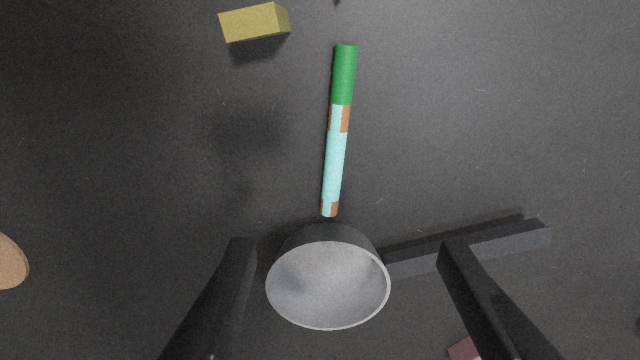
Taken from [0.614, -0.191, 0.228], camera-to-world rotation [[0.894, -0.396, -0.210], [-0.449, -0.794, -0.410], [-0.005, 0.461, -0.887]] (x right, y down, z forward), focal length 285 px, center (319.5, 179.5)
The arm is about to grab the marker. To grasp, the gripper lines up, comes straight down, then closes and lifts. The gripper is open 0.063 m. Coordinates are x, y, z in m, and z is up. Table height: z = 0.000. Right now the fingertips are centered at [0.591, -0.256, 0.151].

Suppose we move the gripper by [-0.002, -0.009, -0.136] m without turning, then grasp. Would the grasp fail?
Yes.
